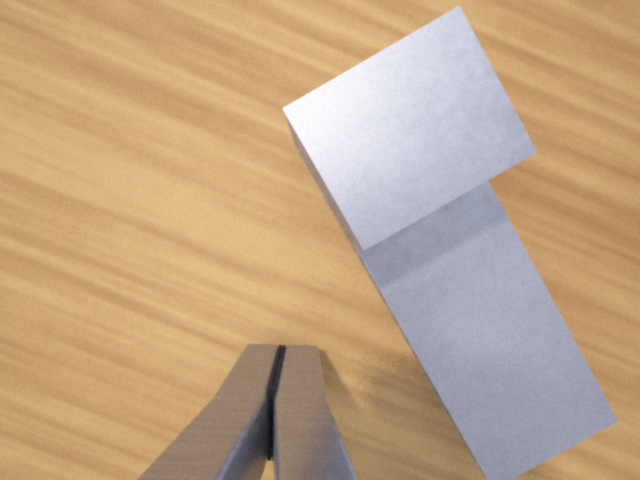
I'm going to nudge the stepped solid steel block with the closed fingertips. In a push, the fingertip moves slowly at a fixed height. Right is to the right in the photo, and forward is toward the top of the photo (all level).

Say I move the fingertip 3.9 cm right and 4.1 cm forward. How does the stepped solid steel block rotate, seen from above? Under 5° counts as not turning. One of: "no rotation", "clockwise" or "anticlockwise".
no rotation

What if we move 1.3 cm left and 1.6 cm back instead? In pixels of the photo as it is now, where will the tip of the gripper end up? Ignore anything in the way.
(238, 427)

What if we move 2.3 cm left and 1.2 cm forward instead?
(201, 333)
